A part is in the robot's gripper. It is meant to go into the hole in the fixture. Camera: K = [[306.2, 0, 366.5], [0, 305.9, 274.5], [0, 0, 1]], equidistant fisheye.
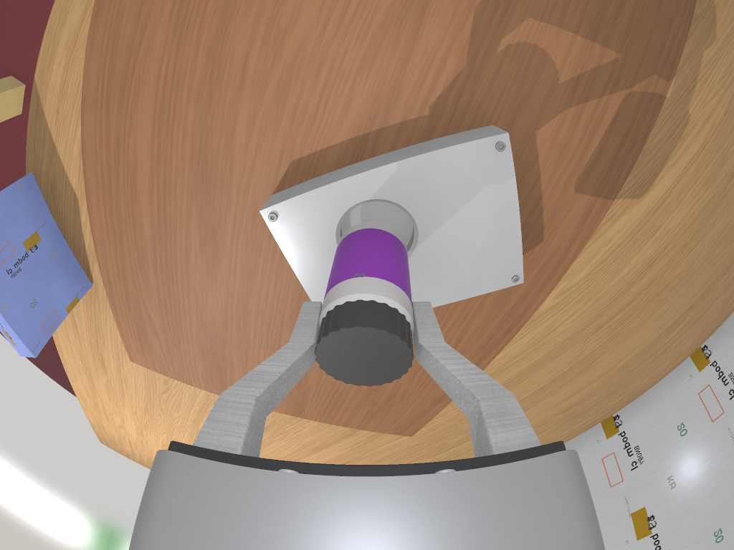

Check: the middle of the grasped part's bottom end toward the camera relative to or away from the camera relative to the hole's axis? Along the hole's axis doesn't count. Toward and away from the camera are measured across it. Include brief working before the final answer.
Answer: Leading end at [372, 251], hole at [377, 237]
Gap along the axis ≈ 5.2 mm
Pushed straight in, it lands at [372, 245]
Its miss has a component of 8.5 px away from the camera
Scale that way ≈ 1.69 px/mm
Offset = 8.5 / 1.69 = 5.0 mm
Answer: Away

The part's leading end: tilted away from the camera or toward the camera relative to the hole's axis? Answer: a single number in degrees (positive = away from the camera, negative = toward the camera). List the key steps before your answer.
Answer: Leading end at [372, 251]
50 mm back along its center line: [366, 323]
If it were straight, that would be at [370, 323]
The difference has a component of 0.7 px away from the camera
At about 1.87 px/mm, that's 0.7 / 1.87 = 0.4 mm
Its tail end leans asin(0.4 / 50) = 0° that way
Answer: 0

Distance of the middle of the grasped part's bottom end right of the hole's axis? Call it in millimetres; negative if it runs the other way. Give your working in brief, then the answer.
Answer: Leading end at [372, 251], hole at [377, 237]
Gap along the axis ≈ 5.2 mm
Pushed straight in, it lands at [372, 245]
Its miss has a component of 5.0 px left
Scale that way ≈ 1.96 px/mm
Offset = 5.0 / 1.96 = 2.6 mm
Answer: -2.6

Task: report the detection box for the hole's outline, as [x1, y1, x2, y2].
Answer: [339, 203, 414, 267]

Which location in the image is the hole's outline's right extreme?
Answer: [414, 237]

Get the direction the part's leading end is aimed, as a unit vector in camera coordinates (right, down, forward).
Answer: [0.05, -0.60, 0.80]

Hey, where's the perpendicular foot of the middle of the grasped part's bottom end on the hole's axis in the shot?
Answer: [377, 242]
